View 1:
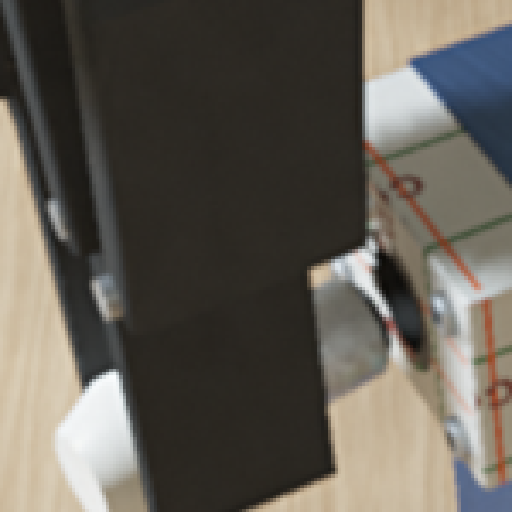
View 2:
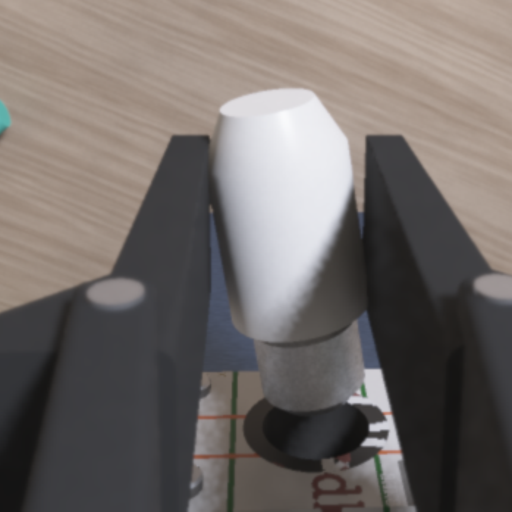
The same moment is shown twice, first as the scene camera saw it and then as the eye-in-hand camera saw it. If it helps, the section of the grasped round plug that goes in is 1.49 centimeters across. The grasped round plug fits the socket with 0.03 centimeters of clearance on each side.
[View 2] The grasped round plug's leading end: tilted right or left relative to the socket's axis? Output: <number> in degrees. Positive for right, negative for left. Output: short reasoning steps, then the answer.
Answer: Leading end at (316, 394)
30 mm back along its center line: (283, 198)
If it were straight, that would be at (319, 196)
The difference has a component of 36.4 px left
At about 7.29 px/mm, that's 36.4 / 7.29 = 5.0 mm
Its rear end leans asin(5.0 / 30) = 10° that way, so its leading end points right
Answer: 10

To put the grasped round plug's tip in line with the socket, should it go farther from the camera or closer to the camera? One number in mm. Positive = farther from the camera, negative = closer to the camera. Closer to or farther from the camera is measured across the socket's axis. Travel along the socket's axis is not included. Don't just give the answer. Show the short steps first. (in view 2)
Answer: View 2: leading end at (316, 394), socket at (316, 426)
View 1: leading end at (370, 318), socket at (398, 300)
Let g be the gap along the axis, d the offset away from view 2's camera, and s the offset to the right in view 2
s ≈ -0.1 mm
In view 2 it looks 4.2 mm out along the axis: 0.83 g + 0.55 d = 4.2
In view 1 it looks 0.9 mm across the axis (down is positive): 0.67 d - 0.74 s = 0.9
Solving: g = 4.2 mm, d = 1.2 mm
Answer: -1.2
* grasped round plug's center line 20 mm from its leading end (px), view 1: (243, 388)
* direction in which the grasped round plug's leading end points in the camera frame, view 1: [0.77, -0.40, 0.50]
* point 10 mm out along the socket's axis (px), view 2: (317, 362)
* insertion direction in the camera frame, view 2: [-0.02, 0.98, 0.21]
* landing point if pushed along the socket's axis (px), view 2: (315, 420)
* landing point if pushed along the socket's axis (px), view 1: (398, 307)
